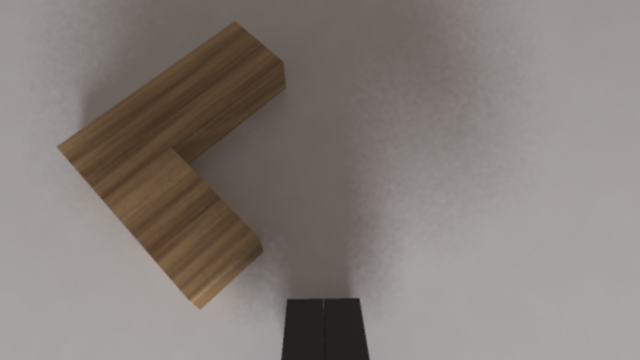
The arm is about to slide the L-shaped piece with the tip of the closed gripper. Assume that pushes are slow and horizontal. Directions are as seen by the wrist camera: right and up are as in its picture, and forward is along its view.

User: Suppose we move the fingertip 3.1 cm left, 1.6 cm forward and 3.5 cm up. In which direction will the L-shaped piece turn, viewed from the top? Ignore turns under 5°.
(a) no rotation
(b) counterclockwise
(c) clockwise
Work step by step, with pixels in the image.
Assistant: The push goes from [323, 326] to [219, 196].
In the image, it goes mostly up.
The center of mass is at [182, 152].
The push's line passes through the center of mass.
Pushing up, through the center of mass, slides it with almost no turn.
Answer: a

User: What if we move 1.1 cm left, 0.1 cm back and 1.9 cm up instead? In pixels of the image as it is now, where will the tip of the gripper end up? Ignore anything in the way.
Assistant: [283, 256]
